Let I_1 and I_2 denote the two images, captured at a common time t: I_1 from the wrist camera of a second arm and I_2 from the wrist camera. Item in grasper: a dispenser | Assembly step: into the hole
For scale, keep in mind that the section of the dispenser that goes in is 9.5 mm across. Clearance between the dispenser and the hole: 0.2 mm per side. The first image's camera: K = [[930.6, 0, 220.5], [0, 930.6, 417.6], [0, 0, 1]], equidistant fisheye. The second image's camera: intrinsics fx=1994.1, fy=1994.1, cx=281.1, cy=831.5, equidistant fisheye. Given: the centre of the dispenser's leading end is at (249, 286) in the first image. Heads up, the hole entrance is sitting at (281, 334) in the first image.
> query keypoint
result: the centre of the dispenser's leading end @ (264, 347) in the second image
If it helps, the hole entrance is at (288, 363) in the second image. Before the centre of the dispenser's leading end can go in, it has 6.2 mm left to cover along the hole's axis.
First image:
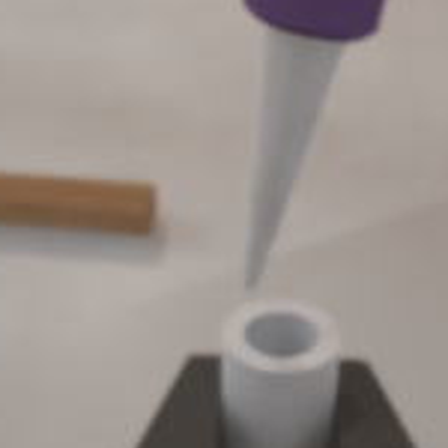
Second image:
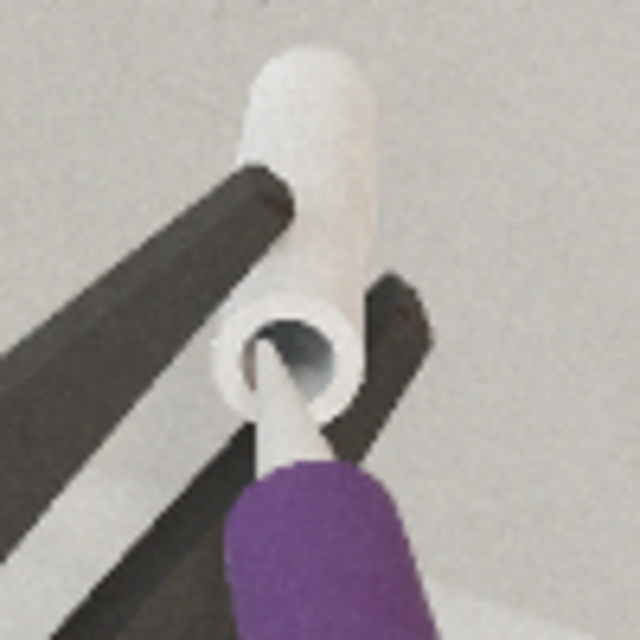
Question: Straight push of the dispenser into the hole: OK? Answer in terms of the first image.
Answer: Not yet. Swing the dispenser's rear end 9.6° left and 2.8° toward the camera, pivoting on its tip. Shift the dispenser 4 mm right and 2 mm toward the camera. Then push it straight in.
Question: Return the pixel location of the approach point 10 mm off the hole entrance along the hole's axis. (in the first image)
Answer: (284, 270)
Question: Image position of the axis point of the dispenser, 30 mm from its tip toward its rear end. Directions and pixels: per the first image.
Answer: (298, 67)
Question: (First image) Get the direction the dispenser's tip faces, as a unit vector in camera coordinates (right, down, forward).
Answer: [-0.17, 0.75, 0.64]
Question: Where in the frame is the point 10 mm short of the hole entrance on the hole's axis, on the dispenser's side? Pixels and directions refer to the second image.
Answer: (284, 401)
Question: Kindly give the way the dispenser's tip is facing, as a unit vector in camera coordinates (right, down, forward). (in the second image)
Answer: [-0.12, -0.64, 0.76]
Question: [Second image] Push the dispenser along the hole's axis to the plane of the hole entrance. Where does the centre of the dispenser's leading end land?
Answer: (267, 325)
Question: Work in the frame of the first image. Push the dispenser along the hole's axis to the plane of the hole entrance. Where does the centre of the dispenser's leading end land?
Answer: (248, 324)
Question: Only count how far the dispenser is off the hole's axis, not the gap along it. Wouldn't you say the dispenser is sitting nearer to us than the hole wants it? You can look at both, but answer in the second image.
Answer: Yes
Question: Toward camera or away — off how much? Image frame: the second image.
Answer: 4 mm toward the camera.
